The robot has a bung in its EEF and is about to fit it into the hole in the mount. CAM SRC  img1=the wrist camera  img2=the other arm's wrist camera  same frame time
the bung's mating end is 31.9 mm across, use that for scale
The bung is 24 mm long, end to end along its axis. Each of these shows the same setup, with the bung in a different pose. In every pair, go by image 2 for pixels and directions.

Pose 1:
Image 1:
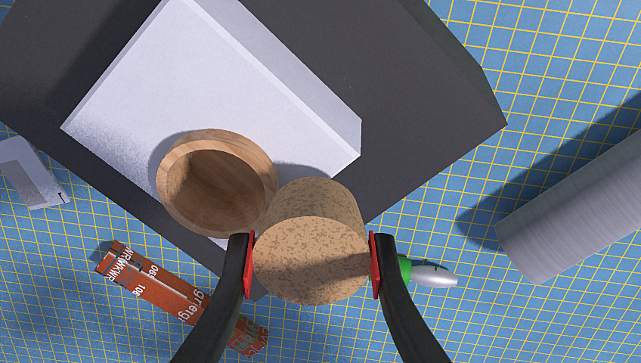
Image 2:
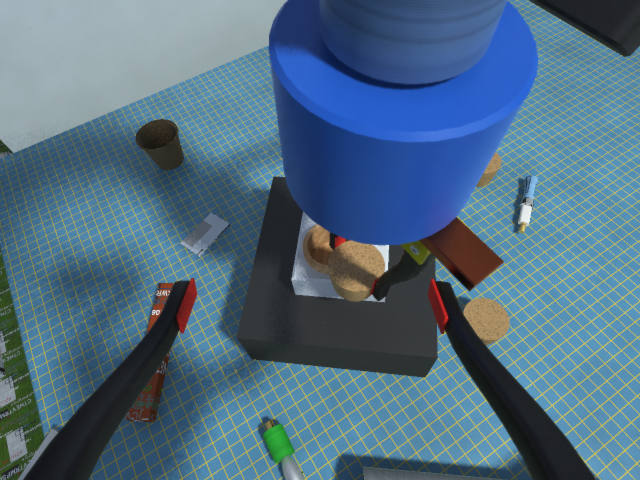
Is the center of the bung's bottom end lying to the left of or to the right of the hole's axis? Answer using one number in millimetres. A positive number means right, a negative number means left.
14.9
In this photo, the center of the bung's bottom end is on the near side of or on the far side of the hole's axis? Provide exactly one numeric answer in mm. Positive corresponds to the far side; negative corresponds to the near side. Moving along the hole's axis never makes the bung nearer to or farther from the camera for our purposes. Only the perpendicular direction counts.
-28.4
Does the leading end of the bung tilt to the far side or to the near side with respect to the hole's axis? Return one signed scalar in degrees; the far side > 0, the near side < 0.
2
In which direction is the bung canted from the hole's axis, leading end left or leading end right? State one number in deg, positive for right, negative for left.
-2
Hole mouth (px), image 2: (330, 244)
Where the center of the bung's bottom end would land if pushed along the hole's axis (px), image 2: (354, 281)

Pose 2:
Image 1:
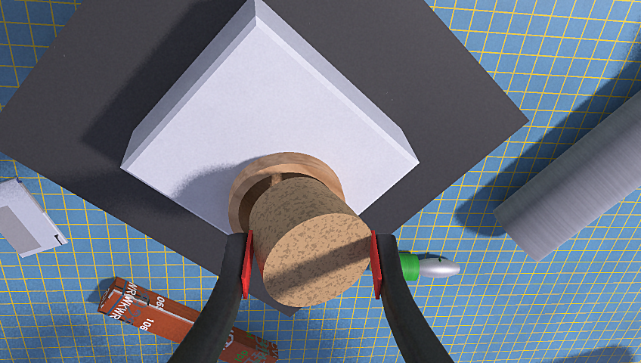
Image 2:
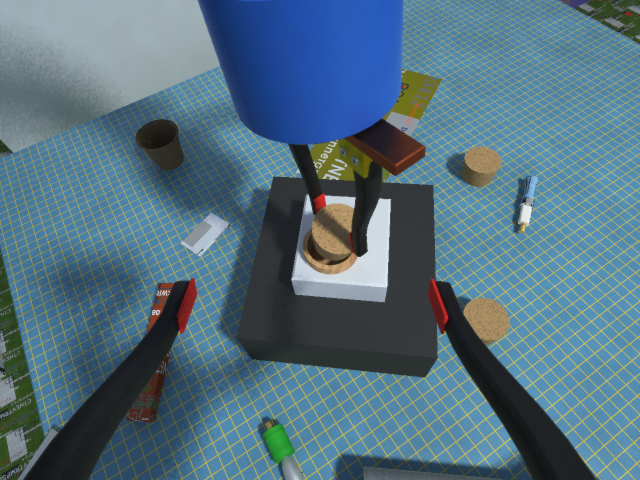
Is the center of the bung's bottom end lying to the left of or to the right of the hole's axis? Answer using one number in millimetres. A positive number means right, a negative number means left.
2.6
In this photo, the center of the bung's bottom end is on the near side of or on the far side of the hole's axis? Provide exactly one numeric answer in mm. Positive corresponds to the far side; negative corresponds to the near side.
0.6
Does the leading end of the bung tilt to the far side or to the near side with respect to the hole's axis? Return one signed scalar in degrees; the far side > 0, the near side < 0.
13
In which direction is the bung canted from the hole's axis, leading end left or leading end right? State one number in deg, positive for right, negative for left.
-8
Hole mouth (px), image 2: (330, 244)
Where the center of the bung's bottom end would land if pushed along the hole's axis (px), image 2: (334, 243)

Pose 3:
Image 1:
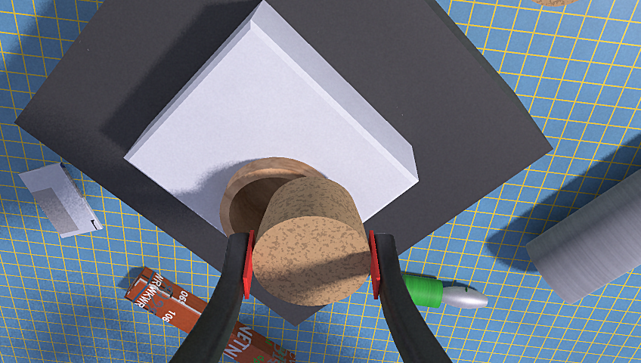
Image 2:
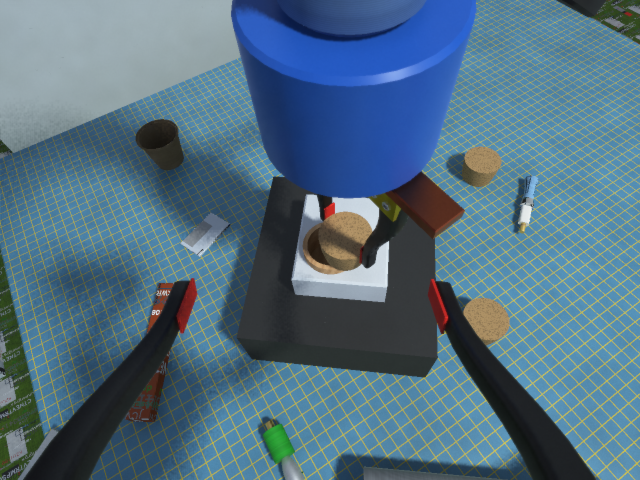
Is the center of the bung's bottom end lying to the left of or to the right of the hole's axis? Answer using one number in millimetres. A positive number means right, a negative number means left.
9.6
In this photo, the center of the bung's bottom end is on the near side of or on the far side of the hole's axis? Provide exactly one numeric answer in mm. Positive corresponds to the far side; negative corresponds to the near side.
-6.8
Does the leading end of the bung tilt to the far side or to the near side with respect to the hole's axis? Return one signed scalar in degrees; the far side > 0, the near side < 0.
4
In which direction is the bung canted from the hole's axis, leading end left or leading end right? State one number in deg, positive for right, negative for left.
-1
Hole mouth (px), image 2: (330, 244)
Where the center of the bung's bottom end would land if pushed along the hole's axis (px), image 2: (345, 252)

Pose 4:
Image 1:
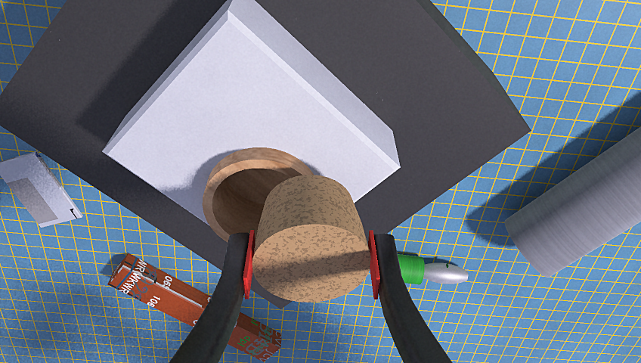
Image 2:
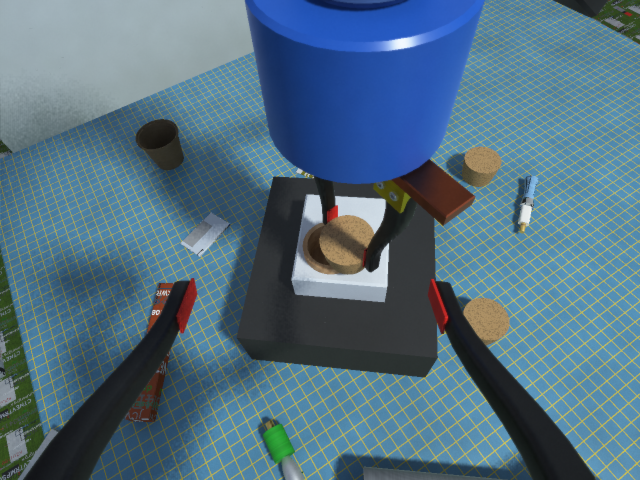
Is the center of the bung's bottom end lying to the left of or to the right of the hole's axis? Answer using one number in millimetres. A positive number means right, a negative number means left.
11.9
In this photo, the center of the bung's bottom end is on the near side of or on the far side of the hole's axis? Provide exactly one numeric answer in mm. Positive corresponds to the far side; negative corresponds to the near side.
-10.6
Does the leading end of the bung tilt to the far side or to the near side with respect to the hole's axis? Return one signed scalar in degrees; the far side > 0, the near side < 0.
6
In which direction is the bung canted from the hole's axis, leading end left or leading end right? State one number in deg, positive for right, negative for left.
3
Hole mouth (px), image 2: (330, 244)
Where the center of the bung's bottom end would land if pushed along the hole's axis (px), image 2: (348, 257)

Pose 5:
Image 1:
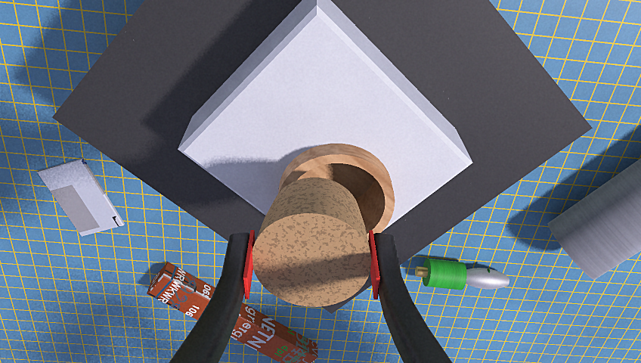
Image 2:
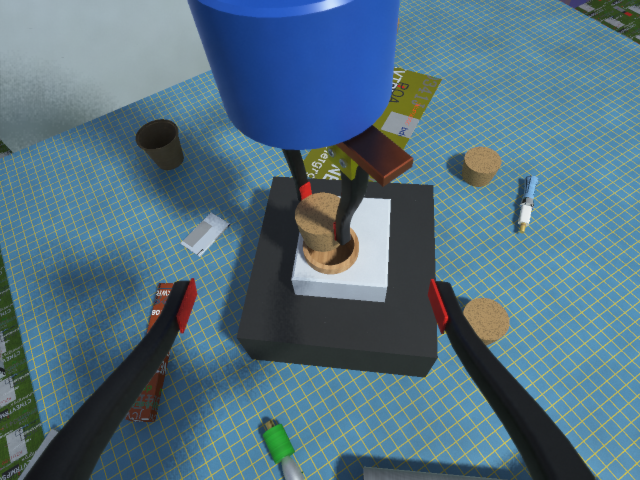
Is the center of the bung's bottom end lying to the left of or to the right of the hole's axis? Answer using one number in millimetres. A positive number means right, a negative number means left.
-4.1
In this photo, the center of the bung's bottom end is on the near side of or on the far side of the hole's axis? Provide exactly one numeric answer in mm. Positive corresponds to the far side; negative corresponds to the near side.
5.4
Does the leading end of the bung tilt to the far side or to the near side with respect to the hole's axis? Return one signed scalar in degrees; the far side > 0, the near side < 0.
-3
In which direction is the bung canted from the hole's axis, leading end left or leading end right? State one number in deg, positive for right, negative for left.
0
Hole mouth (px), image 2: (330, 244)
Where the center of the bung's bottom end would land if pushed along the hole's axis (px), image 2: (324, 238)
